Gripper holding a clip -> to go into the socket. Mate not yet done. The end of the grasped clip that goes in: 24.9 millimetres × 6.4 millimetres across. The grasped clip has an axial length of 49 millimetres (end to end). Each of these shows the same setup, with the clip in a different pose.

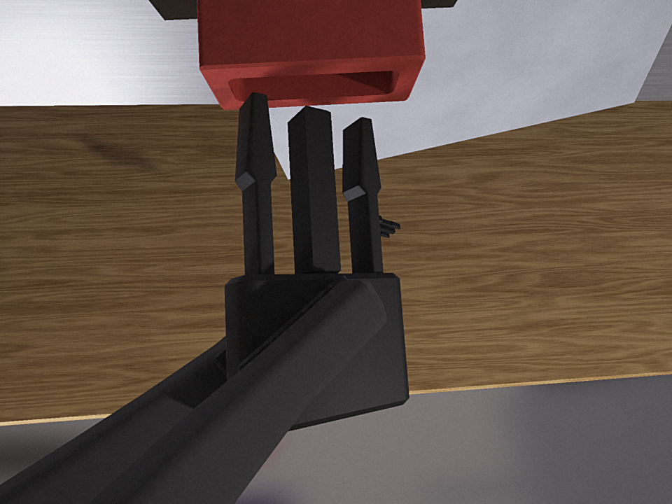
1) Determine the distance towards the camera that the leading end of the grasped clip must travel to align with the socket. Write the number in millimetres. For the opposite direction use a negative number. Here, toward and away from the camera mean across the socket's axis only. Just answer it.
+4.9

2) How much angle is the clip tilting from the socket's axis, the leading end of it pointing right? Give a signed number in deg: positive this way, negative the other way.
+0.1

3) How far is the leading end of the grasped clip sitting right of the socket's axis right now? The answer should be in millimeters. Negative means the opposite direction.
-1.3

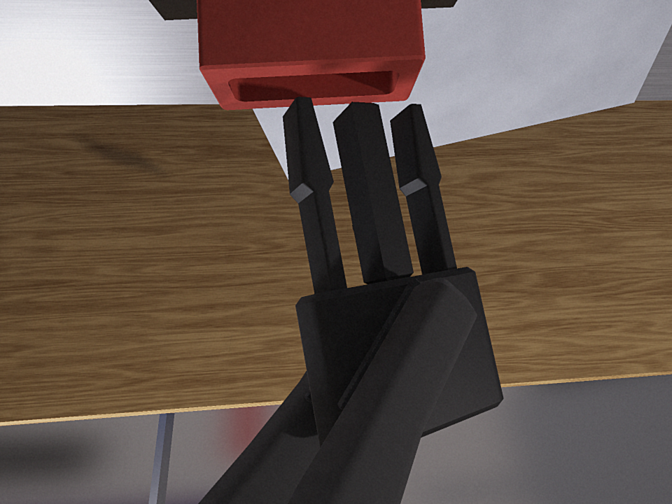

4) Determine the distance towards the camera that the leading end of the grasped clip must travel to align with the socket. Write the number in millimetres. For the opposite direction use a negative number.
+0.4

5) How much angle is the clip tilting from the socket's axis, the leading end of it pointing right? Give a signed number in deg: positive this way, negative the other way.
-7.0

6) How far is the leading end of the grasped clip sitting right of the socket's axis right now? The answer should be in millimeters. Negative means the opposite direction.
+6.1

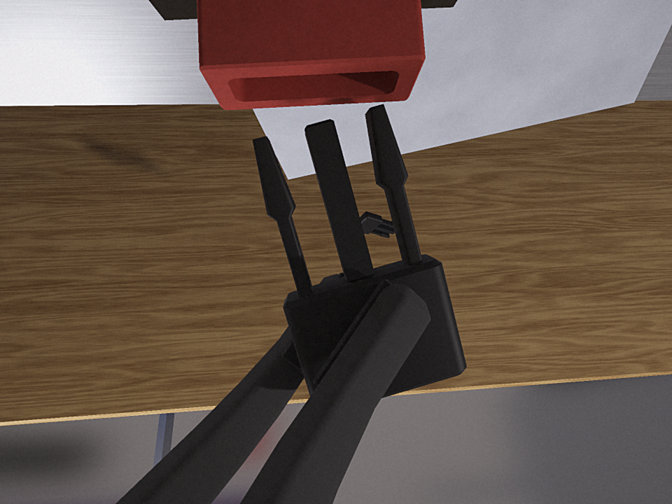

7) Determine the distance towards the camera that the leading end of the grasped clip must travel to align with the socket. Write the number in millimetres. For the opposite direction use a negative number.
+5.3

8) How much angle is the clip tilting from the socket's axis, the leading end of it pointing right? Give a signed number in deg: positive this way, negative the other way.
-12.2

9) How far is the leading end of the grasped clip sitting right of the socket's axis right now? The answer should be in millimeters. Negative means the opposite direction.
+0.2

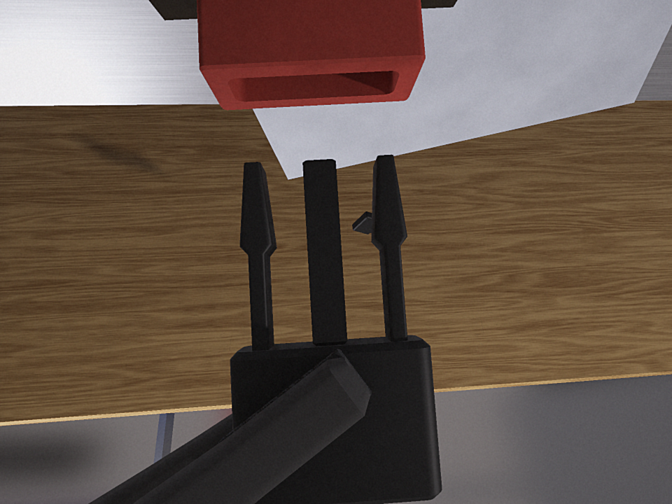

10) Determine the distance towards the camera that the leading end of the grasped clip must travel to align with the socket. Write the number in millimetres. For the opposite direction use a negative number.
0.0

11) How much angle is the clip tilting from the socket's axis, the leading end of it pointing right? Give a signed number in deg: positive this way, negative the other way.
0.0

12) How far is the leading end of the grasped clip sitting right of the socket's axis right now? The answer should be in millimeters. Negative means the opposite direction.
0.0

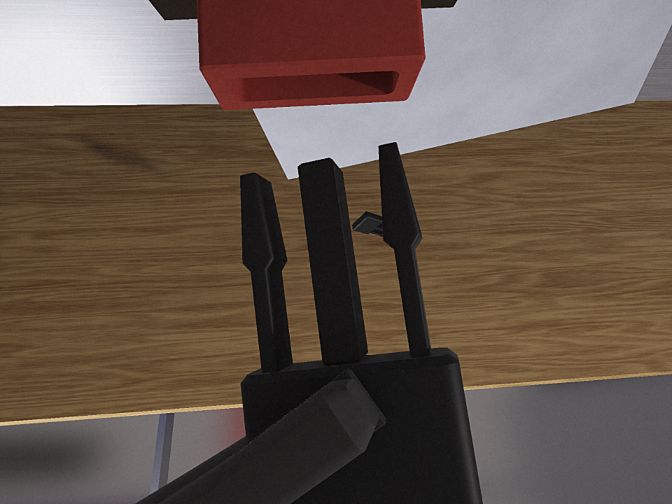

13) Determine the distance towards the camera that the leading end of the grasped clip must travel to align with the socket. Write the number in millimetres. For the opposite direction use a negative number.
-5.4

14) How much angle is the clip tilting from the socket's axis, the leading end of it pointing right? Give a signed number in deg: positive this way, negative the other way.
-4.1

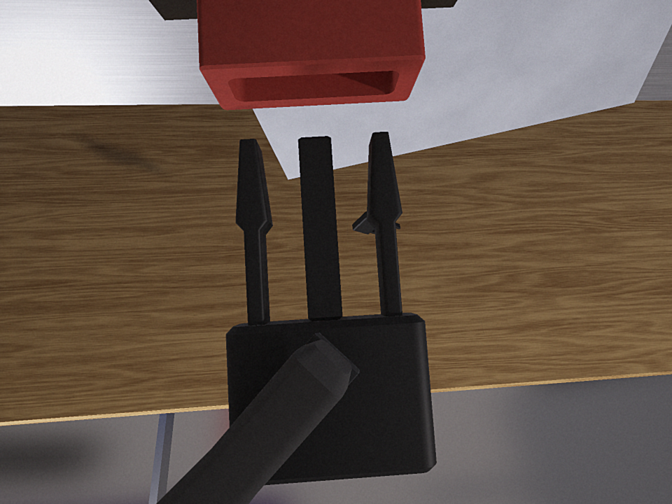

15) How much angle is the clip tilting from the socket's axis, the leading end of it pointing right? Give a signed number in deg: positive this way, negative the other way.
0.0

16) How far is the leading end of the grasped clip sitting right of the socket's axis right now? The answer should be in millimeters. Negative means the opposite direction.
-0.5

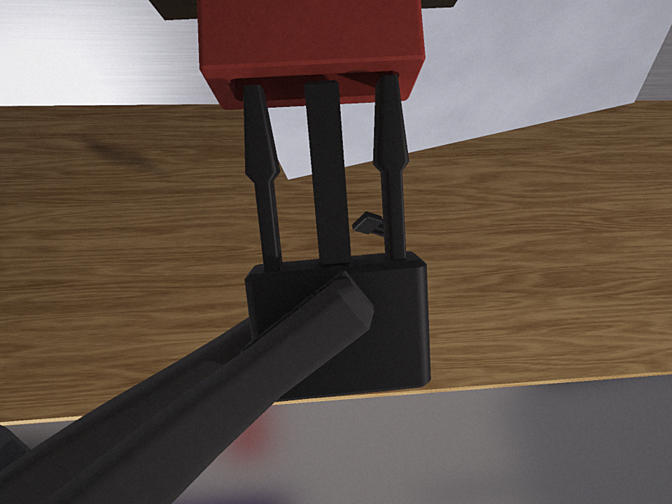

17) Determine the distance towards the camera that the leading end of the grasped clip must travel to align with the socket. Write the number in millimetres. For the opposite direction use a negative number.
-3.3

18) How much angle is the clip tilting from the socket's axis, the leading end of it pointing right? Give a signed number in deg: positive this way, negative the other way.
-1.2

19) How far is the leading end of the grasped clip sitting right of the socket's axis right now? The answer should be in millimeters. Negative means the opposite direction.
+0.9

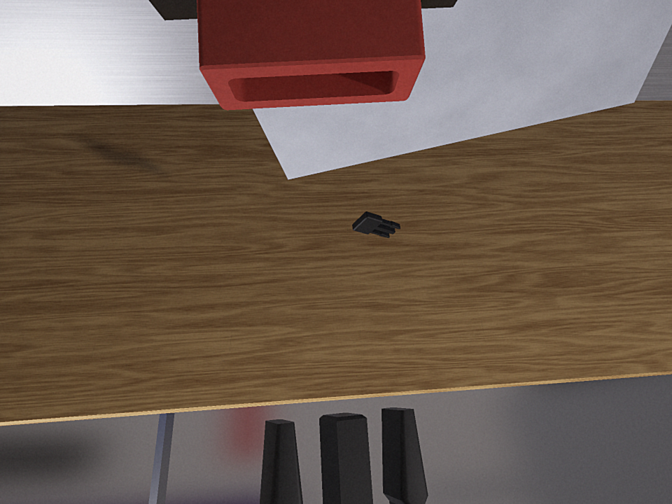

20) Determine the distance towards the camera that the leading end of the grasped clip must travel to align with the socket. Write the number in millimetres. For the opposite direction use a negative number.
+2.0

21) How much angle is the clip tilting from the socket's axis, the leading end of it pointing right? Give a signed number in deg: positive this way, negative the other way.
+0.3

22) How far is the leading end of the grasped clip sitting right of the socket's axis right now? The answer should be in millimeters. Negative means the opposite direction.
+1.1
